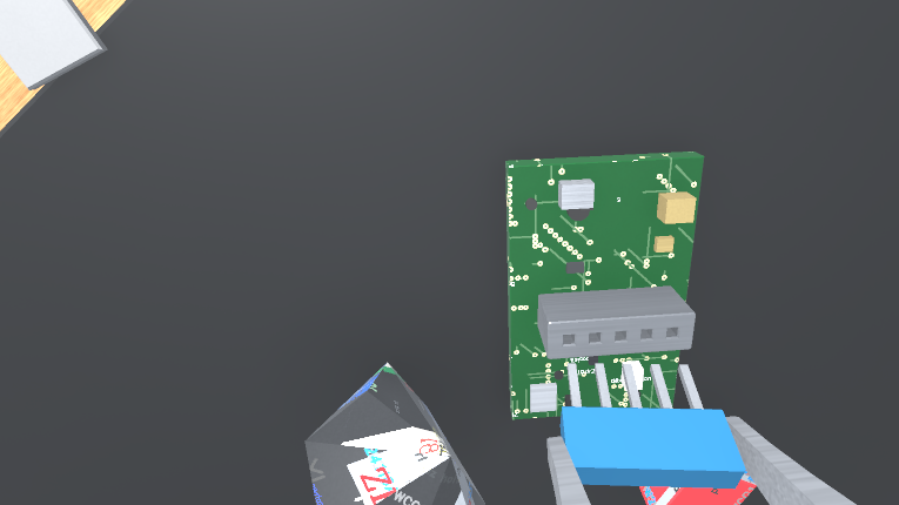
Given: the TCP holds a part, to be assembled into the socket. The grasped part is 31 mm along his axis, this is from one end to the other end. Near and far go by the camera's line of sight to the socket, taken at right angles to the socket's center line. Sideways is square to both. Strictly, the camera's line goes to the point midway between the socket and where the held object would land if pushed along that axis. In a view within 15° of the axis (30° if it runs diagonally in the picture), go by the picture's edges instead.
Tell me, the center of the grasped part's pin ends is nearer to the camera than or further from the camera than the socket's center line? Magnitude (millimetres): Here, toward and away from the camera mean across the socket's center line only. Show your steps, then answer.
Leading end at (626, 366), socket at (621, 336)
Gap along the axis ≈ 7.5 mm
Pushed straight in, it lands at (618, 350)
Its miss has a component of 11.0 px further from the camera
Scale that way ≈ 2.68 px/mm
Offset = 11.0 / 2.68 = 4.1 mm
Answer: further, 4.1 mm

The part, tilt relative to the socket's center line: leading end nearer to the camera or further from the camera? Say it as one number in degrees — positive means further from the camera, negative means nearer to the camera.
-11

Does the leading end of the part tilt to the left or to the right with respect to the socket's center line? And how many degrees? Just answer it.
right, 13°

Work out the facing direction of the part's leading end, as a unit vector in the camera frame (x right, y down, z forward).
[0.05, -0.58, 0.81]

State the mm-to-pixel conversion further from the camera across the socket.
2.7
